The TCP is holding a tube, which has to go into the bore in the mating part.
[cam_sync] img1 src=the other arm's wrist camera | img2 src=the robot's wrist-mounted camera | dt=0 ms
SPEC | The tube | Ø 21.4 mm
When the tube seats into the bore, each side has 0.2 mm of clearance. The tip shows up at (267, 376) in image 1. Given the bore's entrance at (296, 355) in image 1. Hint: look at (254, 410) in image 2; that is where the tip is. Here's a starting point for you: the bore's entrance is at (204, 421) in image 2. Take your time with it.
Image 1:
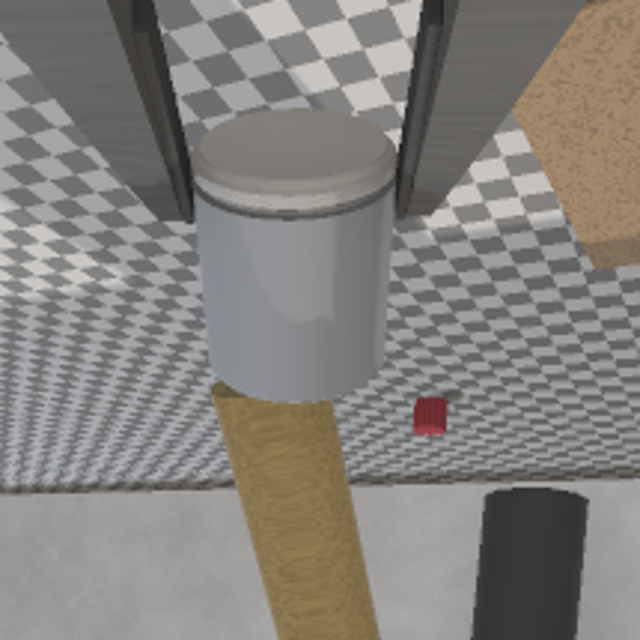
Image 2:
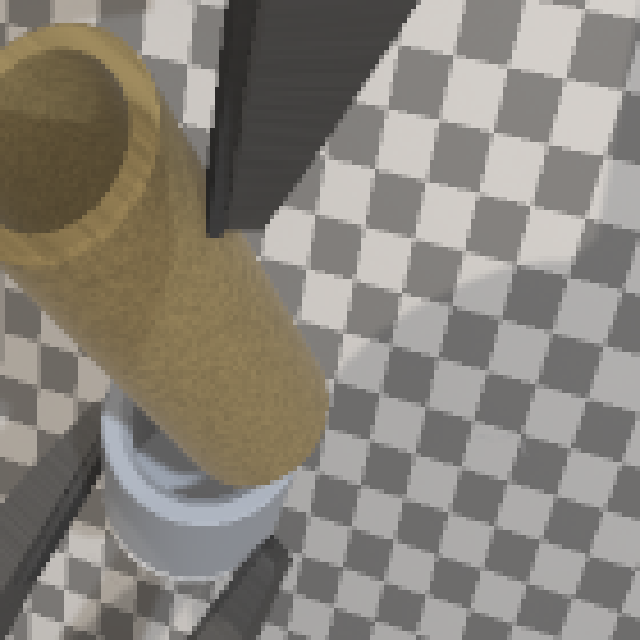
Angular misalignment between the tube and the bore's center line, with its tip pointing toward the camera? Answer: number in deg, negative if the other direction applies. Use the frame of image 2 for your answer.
-7

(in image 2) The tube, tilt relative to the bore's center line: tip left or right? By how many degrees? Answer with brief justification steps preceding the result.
Tip at (254, 410)
50 mm back along its center line: (142, 266)
If it were straight, that would be at (300, 228)
The difference has a component of 147.6 px left
At about 9.24 px/mm, that's 147.6 / 9.24 = 16.0 mm
Its rear end leans asin(16.0 / 50) = 19° that way, so its tip points right
Final answer: right, 19°
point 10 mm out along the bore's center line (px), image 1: (297, 406)
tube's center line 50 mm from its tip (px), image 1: (323, 613)
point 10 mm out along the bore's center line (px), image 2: (208, 394)
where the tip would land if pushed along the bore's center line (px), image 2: (250, 427)
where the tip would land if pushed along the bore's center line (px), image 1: (265, 343)

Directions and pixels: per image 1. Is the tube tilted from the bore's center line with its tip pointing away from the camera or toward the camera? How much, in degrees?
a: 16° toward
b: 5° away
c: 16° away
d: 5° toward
c

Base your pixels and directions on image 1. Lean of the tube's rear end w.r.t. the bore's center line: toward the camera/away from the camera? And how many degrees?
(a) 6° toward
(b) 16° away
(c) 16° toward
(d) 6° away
c
